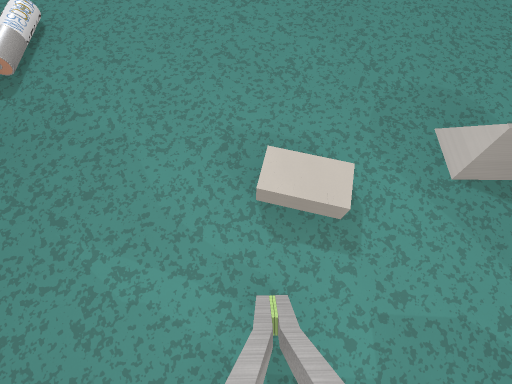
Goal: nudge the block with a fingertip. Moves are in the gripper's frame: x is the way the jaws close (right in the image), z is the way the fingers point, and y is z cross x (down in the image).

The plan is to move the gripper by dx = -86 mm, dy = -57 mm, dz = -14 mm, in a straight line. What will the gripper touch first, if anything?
Nothing
